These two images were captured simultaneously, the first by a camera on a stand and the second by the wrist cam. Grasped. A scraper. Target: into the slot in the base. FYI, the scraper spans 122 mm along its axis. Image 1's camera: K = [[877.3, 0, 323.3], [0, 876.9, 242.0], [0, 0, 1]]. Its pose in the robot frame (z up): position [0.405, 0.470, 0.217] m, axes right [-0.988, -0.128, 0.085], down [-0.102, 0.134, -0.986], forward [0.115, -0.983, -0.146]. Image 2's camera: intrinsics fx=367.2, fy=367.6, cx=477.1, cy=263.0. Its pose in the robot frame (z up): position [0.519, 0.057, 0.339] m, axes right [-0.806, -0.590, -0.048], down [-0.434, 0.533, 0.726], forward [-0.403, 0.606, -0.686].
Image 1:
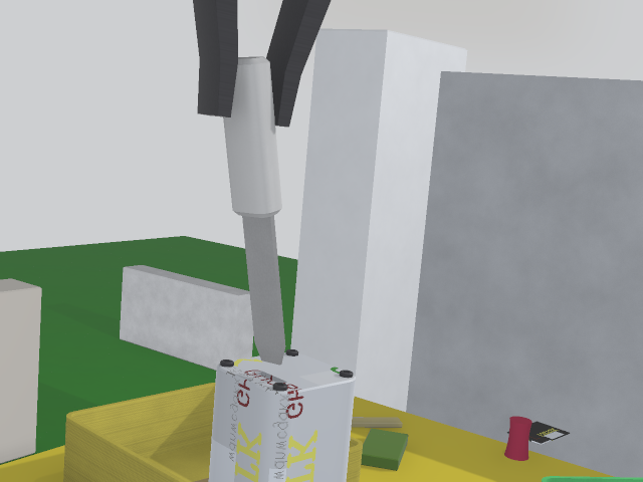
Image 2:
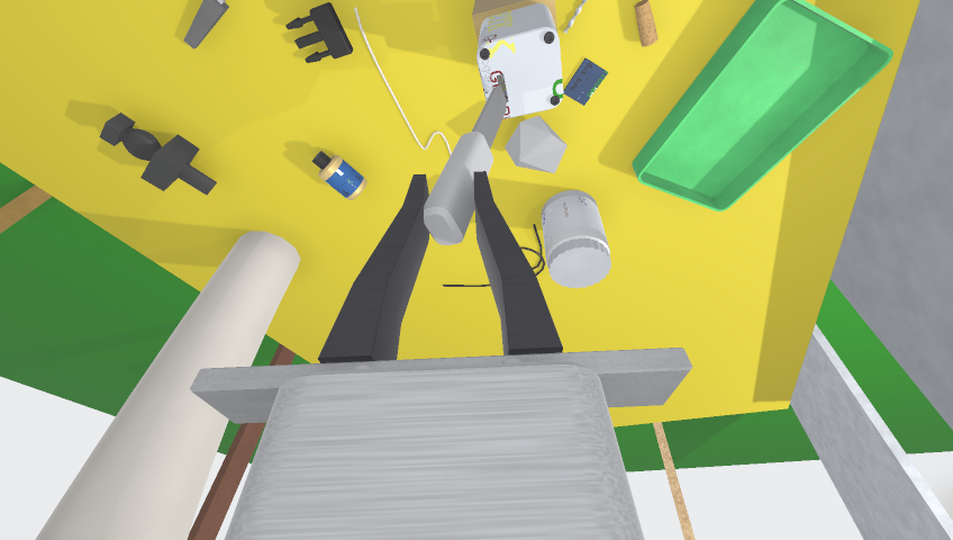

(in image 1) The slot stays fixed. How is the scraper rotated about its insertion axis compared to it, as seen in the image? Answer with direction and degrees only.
counterclockwise 11 degrees
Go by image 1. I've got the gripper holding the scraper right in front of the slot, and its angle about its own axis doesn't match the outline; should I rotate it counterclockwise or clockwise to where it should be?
Rotate it 11° clockwise.
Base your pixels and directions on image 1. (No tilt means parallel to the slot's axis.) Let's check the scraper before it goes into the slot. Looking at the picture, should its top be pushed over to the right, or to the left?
Right
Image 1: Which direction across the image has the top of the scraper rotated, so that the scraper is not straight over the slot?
Left
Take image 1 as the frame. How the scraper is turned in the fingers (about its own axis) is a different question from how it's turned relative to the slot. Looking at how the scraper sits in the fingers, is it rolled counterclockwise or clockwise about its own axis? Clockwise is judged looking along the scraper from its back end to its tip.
Counterclockwise
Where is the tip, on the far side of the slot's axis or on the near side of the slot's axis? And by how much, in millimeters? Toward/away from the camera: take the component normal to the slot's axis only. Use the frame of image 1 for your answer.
0.1 mm to the near side
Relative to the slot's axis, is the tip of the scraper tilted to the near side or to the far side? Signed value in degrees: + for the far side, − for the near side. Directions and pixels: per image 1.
+7
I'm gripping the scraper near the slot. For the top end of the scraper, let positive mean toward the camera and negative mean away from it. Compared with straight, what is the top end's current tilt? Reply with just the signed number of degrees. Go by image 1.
7
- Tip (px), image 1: [271, 362]
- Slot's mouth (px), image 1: [270, 377]
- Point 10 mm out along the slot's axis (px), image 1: [272, 353]
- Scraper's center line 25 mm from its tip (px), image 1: [266, 304]
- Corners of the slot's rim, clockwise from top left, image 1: [253, 372], [261, 370], [287, 382], [279, 383]
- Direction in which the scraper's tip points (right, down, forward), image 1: [0.07, 0.96, 0.26]
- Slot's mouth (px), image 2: [502, 89]
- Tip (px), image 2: [502, 93]
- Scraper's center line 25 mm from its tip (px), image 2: [493, 112]
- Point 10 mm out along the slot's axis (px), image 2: [502, 95]
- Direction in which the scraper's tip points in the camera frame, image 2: [0.24, -0.73, 0.64]
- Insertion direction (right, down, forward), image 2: [0.05, -0.73, 0.69]
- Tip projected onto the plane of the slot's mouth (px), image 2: [502, 89]
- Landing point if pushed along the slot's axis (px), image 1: [270, 377]
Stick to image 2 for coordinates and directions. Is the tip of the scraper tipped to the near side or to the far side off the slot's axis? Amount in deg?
1° to the near side
